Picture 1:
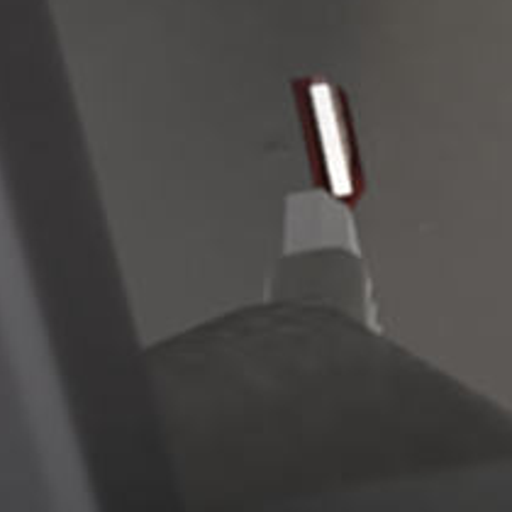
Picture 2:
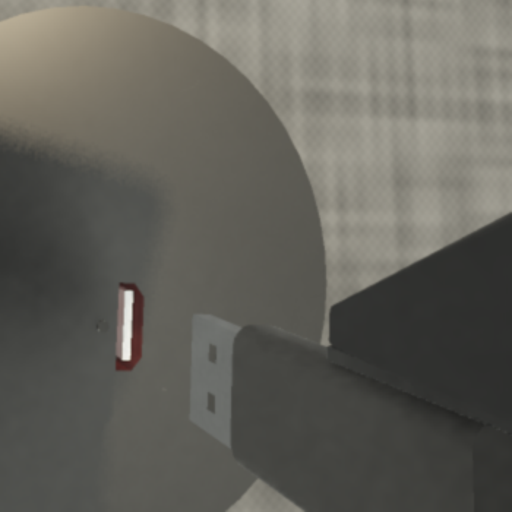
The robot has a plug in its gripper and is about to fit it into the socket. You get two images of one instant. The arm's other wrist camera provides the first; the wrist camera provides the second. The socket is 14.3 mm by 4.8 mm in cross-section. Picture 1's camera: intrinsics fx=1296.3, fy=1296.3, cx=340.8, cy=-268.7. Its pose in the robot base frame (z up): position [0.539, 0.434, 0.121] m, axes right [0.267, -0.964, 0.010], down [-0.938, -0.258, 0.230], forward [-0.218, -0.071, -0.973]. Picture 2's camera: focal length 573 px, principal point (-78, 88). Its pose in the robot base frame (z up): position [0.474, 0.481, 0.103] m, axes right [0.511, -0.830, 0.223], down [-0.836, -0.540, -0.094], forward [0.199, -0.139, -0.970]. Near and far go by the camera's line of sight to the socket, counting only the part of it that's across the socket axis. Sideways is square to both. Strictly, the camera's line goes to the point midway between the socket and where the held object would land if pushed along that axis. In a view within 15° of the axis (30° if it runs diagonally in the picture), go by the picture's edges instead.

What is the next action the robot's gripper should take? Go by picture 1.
It's lined up and straight, so push it straight in.
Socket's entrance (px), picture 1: (331, 144)
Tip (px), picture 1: (333, 265)
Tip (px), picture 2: (204, 365)
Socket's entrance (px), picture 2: (130, 326)
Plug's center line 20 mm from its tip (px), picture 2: (336, 437)
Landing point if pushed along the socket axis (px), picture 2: (130, 326)
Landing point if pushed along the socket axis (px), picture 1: (332, 144)
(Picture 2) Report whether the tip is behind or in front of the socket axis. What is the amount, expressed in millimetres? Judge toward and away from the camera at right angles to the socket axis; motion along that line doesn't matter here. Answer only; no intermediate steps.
0.1 mm behind
